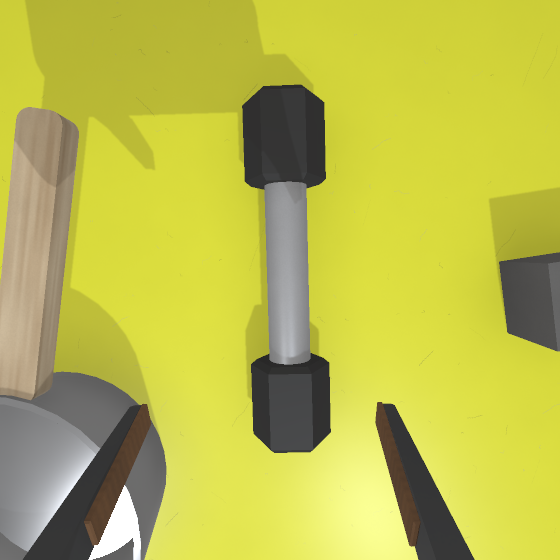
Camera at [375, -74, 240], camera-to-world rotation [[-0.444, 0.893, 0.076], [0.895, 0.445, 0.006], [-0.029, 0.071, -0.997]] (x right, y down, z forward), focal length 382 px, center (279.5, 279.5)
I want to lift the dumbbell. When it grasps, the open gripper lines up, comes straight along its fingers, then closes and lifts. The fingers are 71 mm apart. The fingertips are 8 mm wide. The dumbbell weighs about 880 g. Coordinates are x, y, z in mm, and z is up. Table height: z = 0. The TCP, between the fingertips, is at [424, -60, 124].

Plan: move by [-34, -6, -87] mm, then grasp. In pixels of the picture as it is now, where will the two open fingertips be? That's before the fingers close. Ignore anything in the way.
[224, 285] and [358, 283]

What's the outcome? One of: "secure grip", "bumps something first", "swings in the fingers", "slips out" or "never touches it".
never touches it

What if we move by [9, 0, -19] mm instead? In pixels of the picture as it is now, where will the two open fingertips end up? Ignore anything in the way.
[158, 413] and [352, 411]

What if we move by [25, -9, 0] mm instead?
[92, 468] and [313, 468]

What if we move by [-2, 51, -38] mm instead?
[296, 424] and [470, 423]

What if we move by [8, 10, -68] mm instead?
[212, 379] and [356, 378]

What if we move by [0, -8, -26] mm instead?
[156, 375] and [341, 373]

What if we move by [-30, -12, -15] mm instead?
[170, 306] and [374, 303]

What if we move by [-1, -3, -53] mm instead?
[188, 360] and [345, 358]
